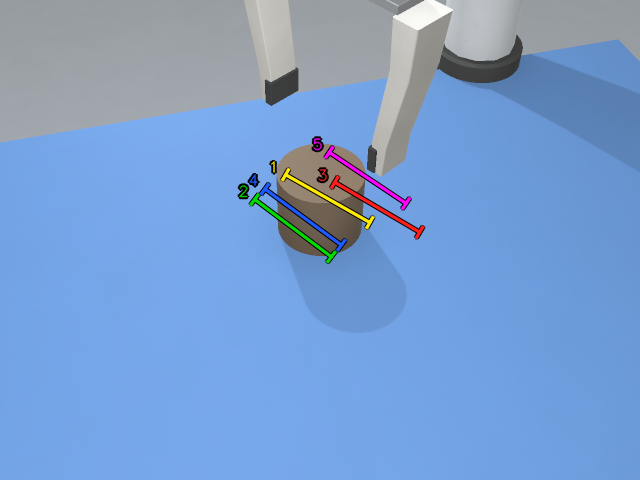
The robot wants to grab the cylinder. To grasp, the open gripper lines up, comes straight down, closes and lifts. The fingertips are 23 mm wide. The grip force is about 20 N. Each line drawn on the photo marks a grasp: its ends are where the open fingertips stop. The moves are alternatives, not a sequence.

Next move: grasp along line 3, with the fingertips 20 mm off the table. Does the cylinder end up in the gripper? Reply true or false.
false

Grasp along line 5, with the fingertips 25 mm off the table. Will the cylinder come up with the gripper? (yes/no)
no

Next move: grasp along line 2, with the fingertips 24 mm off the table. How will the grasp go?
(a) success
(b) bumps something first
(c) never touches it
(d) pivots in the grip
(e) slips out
e
